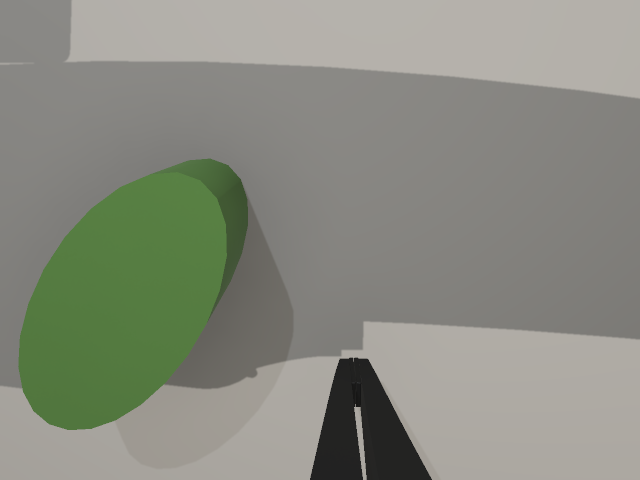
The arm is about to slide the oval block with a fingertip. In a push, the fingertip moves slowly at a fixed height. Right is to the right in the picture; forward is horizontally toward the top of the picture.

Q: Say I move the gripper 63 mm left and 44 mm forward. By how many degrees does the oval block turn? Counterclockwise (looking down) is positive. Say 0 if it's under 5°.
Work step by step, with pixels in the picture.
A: The push goes from [353, 368] to [189, 266].
In the picture, it goes mostly left.
The center of mass is at [141, 290]. Projected to the push's height, it's at [145, 287].
The push's line passes above the center of mass.
Pushing left, above the center of mass, turns it counterclockwise.
Answer: 23
